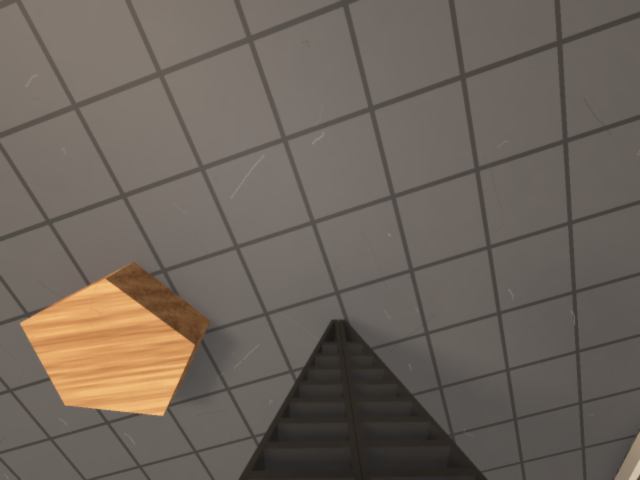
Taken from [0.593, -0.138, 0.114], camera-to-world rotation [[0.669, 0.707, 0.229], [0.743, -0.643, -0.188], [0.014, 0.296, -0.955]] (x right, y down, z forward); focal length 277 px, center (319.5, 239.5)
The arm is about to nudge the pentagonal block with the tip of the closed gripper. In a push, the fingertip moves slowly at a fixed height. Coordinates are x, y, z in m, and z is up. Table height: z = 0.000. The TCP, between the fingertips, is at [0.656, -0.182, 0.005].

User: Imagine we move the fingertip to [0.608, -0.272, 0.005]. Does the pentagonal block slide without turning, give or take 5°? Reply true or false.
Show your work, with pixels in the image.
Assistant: The push goes from [338, 329] to [130, 374].
In the image, it goes mostly left.
The center of mass is at [124, 343]. Projected to the push's height, it's at [130, 337].
The push's line passes below the center of mass.
Pushing left, below the center of mass, turns it clockwise.
Answer: false

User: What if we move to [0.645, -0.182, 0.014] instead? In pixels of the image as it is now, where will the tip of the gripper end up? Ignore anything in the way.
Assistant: [321, 326]

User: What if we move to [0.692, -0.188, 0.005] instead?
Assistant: [376, 383]

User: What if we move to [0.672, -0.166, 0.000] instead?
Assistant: [384, 325]
